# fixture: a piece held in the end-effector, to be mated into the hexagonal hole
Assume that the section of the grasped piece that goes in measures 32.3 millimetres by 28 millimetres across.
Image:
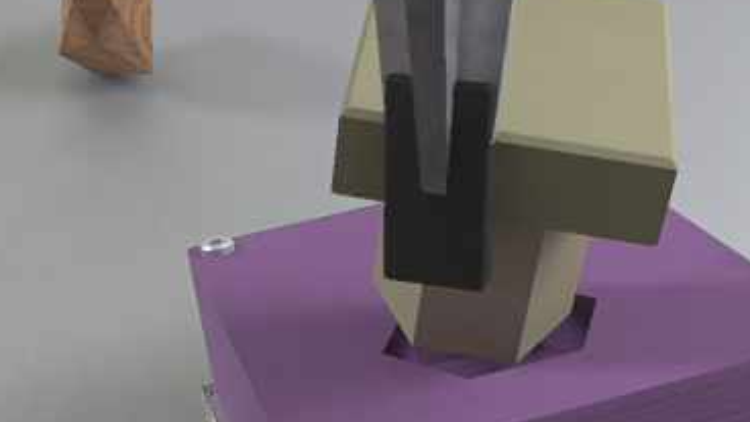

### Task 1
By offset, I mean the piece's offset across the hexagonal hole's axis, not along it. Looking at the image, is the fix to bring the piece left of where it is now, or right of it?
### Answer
The fix is to bring it right.

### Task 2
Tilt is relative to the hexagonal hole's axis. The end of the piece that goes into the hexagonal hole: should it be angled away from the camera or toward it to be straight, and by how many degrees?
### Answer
Toward the camera, 17.7°

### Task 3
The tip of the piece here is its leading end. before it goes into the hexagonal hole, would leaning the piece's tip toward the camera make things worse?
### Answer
no

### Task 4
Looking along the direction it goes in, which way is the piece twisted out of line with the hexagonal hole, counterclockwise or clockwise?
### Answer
It's twisted 23.2° clockwise out of line.

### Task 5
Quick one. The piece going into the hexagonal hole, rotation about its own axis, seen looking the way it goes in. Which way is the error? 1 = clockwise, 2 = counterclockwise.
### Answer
1

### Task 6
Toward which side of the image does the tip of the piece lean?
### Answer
Left

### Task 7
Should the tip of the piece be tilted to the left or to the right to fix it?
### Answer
The tip should be tilted to the right.

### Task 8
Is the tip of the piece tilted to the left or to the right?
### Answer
The tip is tilted to the left.
